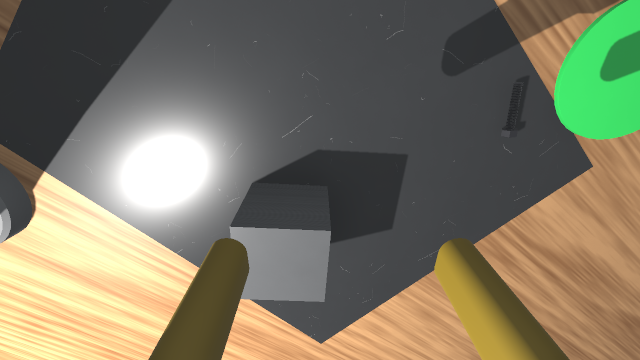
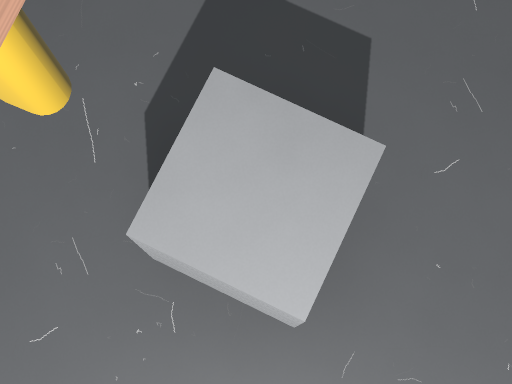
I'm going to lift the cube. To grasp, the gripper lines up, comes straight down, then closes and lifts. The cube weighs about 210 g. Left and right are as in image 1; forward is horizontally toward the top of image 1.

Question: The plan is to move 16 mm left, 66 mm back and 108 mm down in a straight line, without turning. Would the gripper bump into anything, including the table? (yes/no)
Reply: yes
